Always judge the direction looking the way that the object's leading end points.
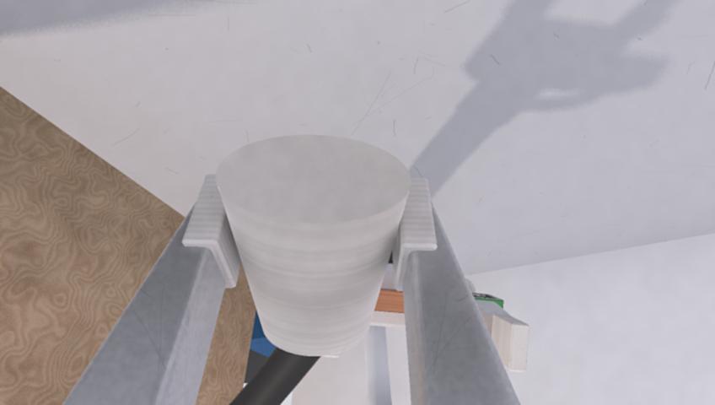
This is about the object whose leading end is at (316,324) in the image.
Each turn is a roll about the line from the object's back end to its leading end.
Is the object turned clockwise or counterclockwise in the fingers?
Counterclockwise
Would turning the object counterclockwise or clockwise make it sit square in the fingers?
Clockwise
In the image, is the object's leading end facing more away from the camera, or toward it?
Away
